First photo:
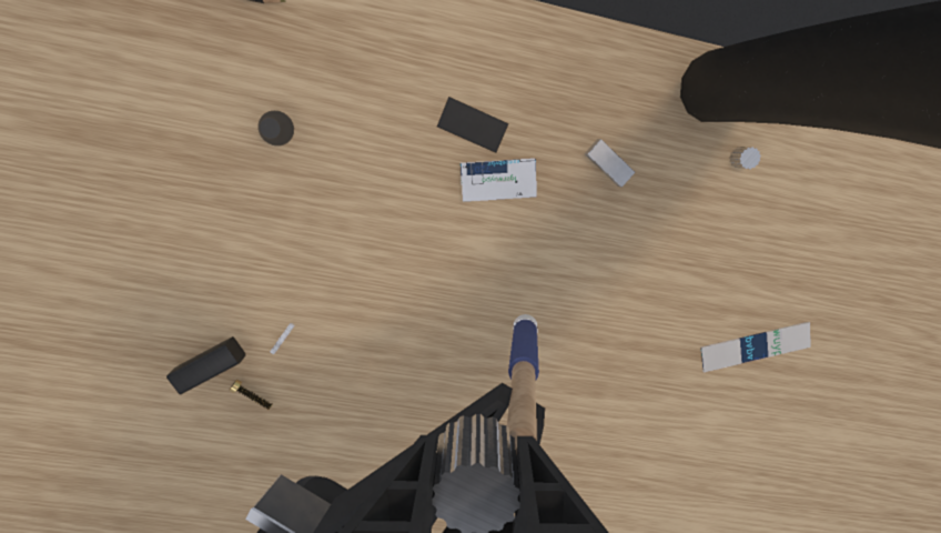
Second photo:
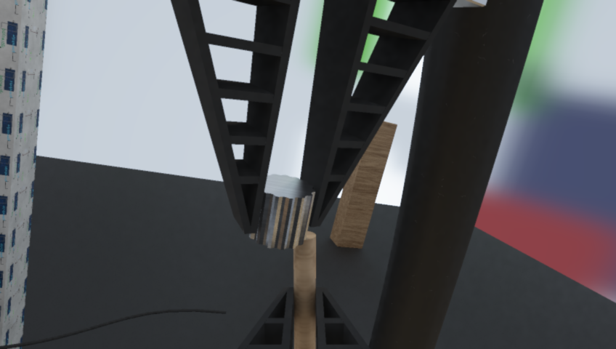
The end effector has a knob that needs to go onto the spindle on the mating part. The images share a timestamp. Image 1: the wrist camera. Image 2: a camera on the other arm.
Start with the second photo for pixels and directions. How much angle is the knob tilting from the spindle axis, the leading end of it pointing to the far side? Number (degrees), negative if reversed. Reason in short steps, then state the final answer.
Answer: If it were straight, the knob would be seen about 69° from end-on
It's seen about 61° from end-on
Its tail end leans 69 - 61 = 8° to the near side, so its leading end points to the far side
So: +8
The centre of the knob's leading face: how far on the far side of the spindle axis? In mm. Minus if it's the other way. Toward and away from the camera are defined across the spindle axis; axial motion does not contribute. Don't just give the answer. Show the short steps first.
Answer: The second photo: leading end at (276, 233), spindle at (304, 235)
The first photo: leading end at (476, 447), spindle at (520, 443)
Let g be the gap along the axis, d the offset away from the second photo's camera, and s the offset to the right in the second photo
s ≈ -9.5 mm
In the second photo it looks 0.6 mm out along the axis: 0.93 g + 0.37 d + 0.02 s = 0.6
In the first photo it looks 1.9 mm out along the axis: 0.44 g - 0.81 d + 0.39 s = 1.9
Solving: g = 3.0 mm, d = -5.3 mm
So: -5.3
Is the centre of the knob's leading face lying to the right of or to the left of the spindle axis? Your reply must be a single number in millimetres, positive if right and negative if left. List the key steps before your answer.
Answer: Leading end at (276, 233), spindle at (304, 235)
Gap along the axis ≈ 2.9 mm
Pushed straight on, it lands at (277, 241)
Its miss has a component of 27.6 px left
Scale that way ≈ 2.92 px/mm
Offset = 27.6 / 2.92 = 9.5 mm
So: -9.5
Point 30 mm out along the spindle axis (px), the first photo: (518, 514)
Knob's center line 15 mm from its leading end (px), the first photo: (476, 492)
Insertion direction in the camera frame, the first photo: [0.11, -0.13, 0.98]
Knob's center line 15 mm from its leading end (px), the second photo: (283, 192)
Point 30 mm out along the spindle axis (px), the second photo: (304, 150)
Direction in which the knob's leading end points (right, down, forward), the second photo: [-0.18, 0.93, 0.33]
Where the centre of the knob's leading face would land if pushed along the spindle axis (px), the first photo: (477, 442)
